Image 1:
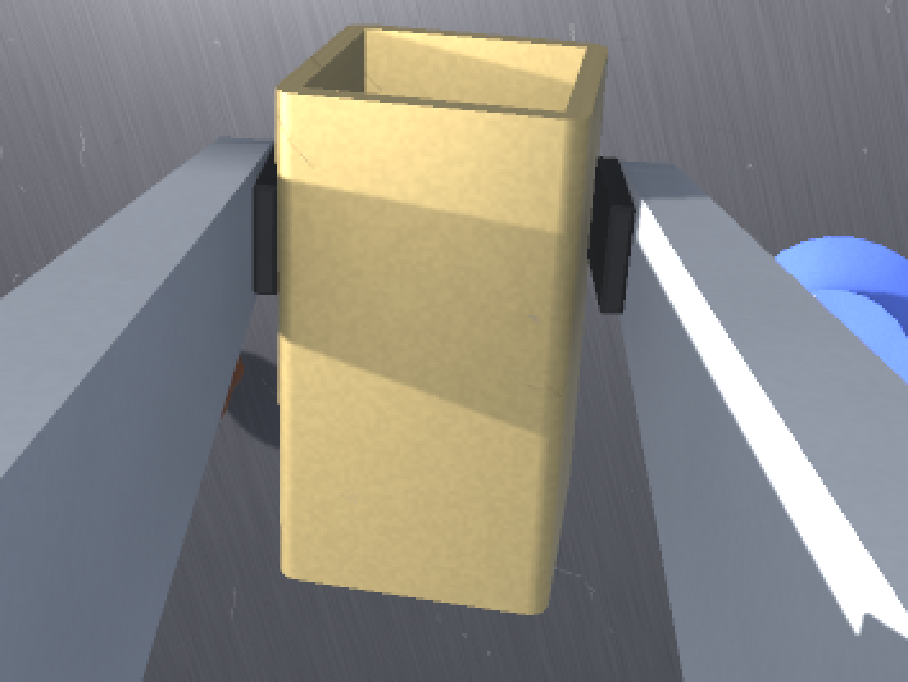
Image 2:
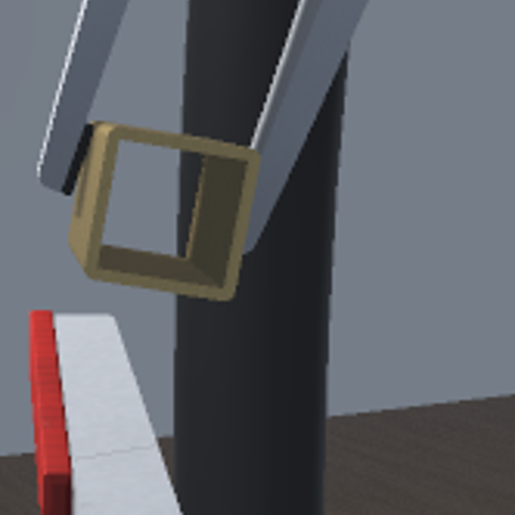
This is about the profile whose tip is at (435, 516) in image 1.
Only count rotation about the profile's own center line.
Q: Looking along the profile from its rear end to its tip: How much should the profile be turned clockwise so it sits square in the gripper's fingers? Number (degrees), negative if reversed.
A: -10
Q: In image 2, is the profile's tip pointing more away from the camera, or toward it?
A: toward
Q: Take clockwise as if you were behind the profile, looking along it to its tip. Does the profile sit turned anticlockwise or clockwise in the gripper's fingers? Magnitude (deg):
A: 10 degrees clockwise
